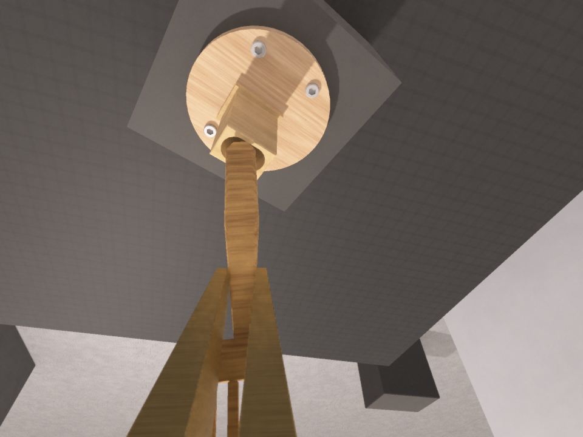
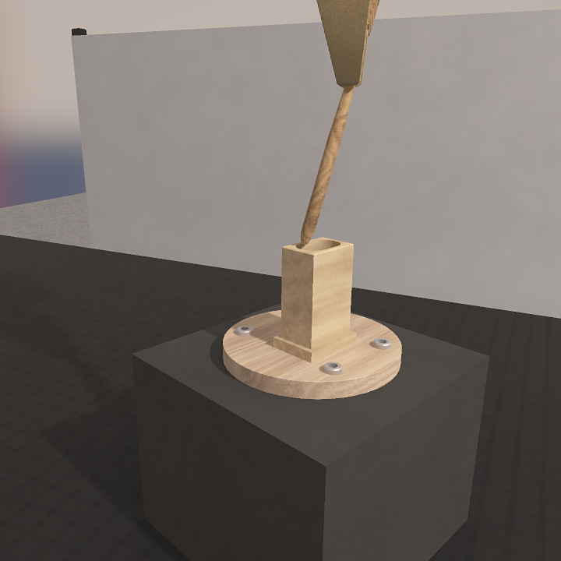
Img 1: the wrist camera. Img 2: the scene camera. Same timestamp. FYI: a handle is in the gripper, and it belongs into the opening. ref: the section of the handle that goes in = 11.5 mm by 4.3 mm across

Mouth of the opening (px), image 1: (243, 154)
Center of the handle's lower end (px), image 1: (240, 144)
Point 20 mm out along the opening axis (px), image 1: (238, 182)
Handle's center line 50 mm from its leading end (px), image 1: (242, 255)
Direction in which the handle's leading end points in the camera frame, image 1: [-0.11, -0.83, 0.55]
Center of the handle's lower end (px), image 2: (304, 242)
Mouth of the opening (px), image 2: (318, 245)
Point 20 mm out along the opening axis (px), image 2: (320, 190)
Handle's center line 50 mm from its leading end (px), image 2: (344, 106)
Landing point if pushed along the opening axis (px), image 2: (304, 244)
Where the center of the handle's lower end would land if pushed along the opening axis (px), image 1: (240, 143)
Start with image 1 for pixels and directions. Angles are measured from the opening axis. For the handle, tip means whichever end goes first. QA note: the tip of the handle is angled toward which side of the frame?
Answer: Left
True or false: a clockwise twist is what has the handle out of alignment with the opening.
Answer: False
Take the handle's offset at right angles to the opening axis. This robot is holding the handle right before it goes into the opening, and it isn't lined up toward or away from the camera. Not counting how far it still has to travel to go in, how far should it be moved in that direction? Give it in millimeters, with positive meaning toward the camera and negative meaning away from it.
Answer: -4.8 mm
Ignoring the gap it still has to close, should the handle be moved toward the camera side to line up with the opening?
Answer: No
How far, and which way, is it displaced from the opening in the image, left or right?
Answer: 1.8 mm left
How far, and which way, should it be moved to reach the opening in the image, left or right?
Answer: 1.8 mm right
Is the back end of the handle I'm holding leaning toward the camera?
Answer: No.
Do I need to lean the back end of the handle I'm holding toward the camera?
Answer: Yes.
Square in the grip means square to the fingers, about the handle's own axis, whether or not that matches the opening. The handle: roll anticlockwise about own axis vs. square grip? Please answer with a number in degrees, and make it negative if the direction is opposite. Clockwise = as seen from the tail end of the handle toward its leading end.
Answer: 0
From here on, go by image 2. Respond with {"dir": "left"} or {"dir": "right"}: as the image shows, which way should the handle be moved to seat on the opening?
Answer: {"dir": "right"}
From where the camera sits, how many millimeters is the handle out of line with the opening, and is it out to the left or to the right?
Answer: 5.1 mm, to the left
